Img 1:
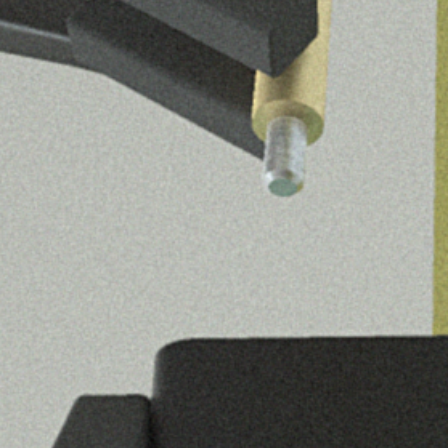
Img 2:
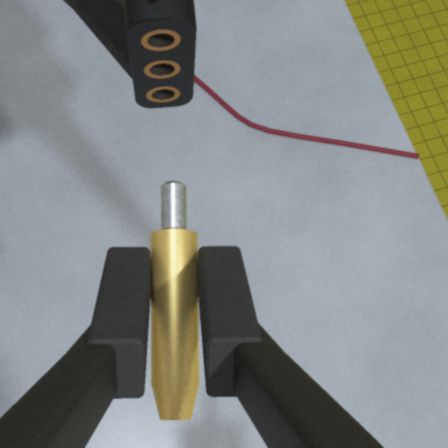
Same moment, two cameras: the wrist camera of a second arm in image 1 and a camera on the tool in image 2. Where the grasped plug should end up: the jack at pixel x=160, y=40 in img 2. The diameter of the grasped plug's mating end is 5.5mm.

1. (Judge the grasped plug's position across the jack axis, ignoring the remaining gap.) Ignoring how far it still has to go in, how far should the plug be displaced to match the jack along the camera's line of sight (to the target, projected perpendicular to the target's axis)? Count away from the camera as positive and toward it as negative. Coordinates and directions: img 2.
-6.4 mm

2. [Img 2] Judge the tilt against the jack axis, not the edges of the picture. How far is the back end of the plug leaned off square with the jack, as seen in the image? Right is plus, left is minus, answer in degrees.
-4°

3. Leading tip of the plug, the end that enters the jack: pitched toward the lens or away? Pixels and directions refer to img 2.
Toward the lens

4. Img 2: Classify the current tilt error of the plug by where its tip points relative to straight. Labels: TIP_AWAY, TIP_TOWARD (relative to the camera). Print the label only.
TIP_TOWARD

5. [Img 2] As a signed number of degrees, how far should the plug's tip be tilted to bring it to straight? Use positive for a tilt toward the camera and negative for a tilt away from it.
-3°
